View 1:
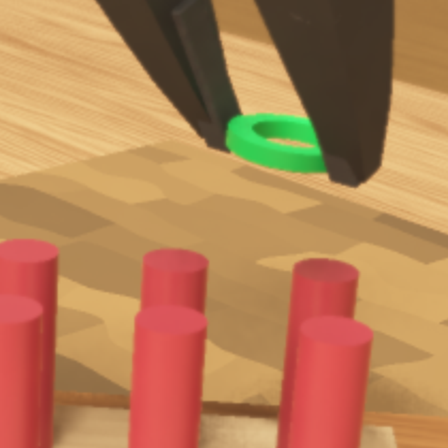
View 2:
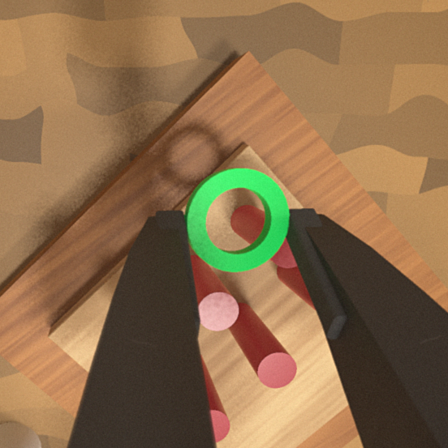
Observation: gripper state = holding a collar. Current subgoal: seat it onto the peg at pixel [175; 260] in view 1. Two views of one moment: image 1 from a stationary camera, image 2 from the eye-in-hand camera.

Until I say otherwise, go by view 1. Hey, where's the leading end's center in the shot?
(289, 152)
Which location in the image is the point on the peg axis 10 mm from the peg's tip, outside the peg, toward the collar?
(178, 210)
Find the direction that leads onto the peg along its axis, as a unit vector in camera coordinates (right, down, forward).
[-0.05, 0.92, 0.38]
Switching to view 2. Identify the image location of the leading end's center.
(233, 219)
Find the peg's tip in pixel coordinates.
(218, 311)
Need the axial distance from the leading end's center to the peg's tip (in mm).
15.7 mm
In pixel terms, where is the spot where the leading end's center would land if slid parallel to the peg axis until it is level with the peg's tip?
(218, 209)
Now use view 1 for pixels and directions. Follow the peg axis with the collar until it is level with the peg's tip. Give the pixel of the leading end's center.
(282, 225)
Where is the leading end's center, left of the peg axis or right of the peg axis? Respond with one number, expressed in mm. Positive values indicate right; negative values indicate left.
20.5
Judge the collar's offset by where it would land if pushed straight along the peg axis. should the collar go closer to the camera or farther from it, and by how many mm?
closer to the camera, 24.4 mm
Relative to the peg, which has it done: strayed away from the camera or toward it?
away
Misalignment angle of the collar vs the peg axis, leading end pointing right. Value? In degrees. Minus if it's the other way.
-4
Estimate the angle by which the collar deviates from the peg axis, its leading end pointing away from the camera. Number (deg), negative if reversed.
1
